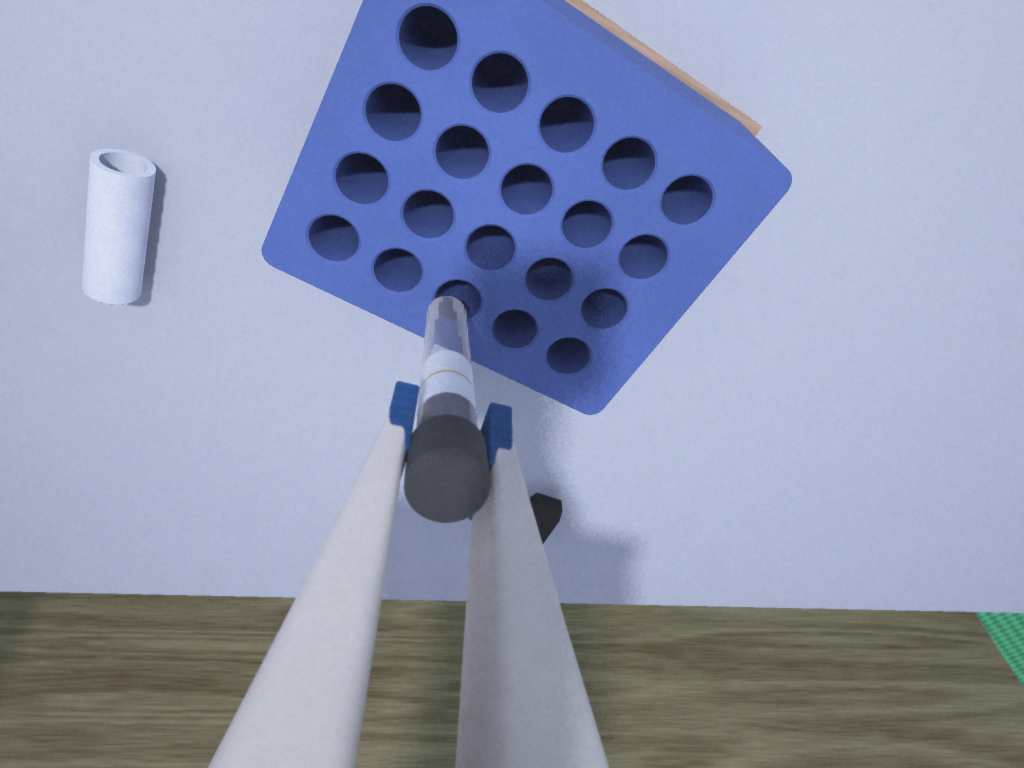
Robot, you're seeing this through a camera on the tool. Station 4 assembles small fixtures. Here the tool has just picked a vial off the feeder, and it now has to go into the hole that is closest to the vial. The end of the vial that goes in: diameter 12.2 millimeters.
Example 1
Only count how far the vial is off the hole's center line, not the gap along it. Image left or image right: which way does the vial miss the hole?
Image left

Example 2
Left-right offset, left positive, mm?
3.1 mm

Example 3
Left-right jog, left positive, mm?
-3.1 mm

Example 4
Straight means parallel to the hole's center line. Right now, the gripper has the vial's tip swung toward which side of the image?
Left

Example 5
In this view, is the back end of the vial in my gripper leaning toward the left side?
No

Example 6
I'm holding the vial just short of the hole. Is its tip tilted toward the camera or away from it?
Away from the camera.
